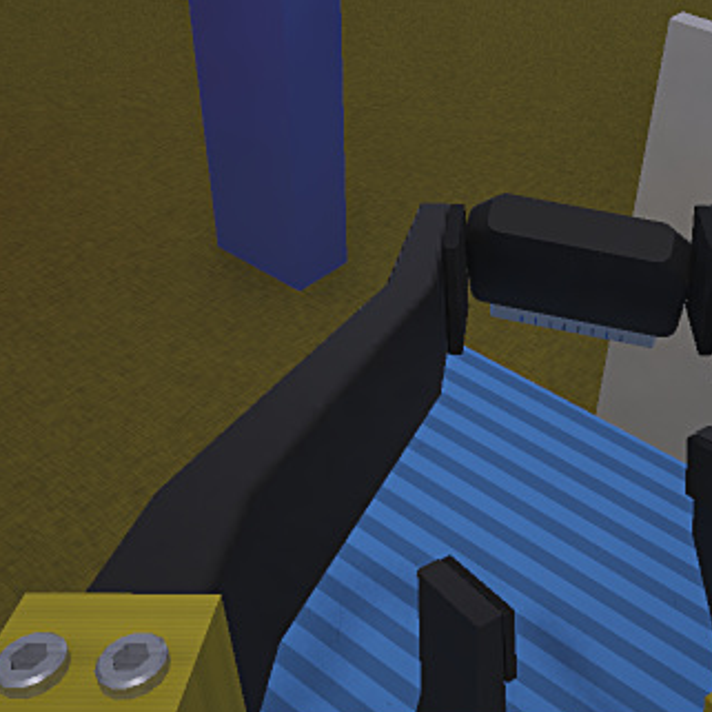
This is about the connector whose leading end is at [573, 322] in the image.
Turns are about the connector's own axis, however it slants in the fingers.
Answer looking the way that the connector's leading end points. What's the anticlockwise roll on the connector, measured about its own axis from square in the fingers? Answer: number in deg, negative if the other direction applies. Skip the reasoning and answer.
-12
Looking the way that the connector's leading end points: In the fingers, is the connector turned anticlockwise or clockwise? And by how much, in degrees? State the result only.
12° clockwise
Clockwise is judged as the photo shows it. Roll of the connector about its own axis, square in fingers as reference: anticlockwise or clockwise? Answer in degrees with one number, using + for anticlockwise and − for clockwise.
-12
